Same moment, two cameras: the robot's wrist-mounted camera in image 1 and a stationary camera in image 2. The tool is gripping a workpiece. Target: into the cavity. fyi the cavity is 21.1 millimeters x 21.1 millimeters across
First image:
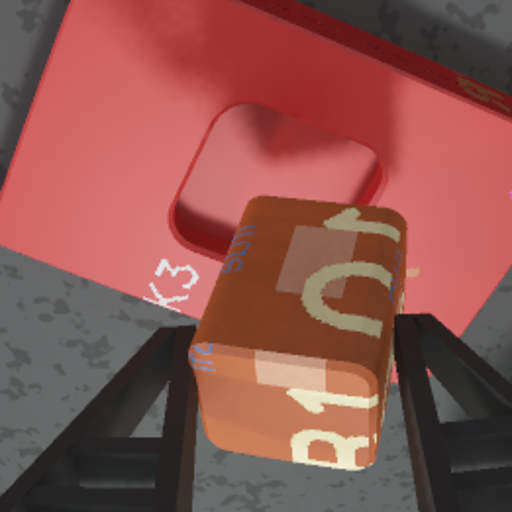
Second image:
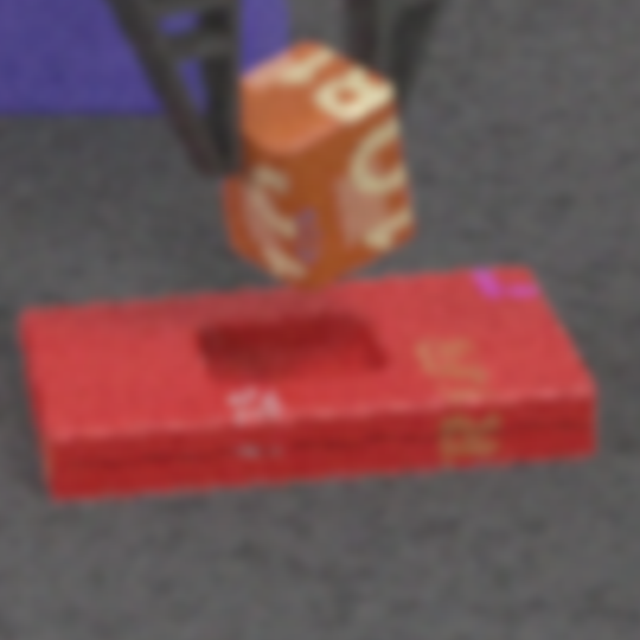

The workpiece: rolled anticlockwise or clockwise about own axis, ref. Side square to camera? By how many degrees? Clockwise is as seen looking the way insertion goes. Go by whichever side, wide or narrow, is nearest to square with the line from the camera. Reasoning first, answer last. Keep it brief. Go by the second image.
Across its leading end, its midline runs from [270, 271] to [375, 211]
Square to the camera, that would run from [258, 253] to [388, 228]
So it's rolled about 31° anticlockwise
Final answer: anticlockwise, 31°
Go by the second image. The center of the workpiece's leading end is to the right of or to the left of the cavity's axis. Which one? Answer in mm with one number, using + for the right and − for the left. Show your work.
Leading end at [323, 240], cavity at [290, 347]
Gap along the axis ≈ 12.2 mm
Pushed straight in, it lands at [325, 336]
Its miss has a component of 35.4 px to the right
Scale that way ≈ 8.41 px/mm
Offset = 35.4 / 8.41 = 4.2 mm
Final answer: +4.2
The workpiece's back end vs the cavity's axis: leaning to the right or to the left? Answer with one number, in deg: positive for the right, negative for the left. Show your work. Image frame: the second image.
Leading end at [323, 240]
20 mm back along its center line: [297, 101]
If it were straight, that would be at [318, 80]
The difference has a component of 21.7 px to the left
At about 8.67 px/mm, that's 21.7 / 8.67 = 2.5 mm
Its back end leans asin(2.5 / 20) = 7° that way, so its leading end points to the right
Final answer: -7
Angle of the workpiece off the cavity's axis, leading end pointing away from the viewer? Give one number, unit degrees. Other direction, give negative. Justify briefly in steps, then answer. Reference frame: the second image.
If it were straight, the workpiece would be seen about 70° from end-on
It's seen about 55° from end-on
Its back end leans 70 - 55 = 15° toward the viewer, so its leading end points away from the viewer
Final answer: +15
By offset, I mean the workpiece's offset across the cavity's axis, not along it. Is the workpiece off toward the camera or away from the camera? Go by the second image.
away from the camera
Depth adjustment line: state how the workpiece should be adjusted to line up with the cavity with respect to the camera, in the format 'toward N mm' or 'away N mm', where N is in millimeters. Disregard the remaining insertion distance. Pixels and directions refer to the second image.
toward 3.3 mm
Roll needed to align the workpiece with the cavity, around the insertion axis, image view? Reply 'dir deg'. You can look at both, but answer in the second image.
cw 28
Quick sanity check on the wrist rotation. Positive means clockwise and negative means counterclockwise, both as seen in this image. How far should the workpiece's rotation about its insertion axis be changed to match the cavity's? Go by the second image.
28°
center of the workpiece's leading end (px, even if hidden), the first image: [328, 256]
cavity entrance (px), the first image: [276, 200]
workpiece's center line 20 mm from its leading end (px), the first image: [286, 406]
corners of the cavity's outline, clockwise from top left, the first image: [230, 93], [397, 161], [317, 292], [161, 235]
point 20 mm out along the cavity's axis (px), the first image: [279, 307]
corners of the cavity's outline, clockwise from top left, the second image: [192, 324], [365, 309], [393, 371], [213, 386]
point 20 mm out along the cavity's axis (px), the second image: [285, 189]
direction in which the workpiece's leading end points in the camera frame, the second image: [0.25, 0.75, 0.61]
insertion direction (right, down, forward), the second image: [0.10, 0.91, 0.41]
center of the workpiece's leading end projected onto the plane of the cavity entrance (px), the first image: [321, 196]
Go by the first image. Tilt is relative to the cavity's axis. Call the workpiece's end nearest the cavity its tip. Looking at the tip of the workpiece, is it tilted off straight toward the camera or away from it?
Toward
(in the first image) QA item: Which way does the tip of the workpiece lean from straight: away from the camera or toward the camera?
The tip leans 8° toward the camera.
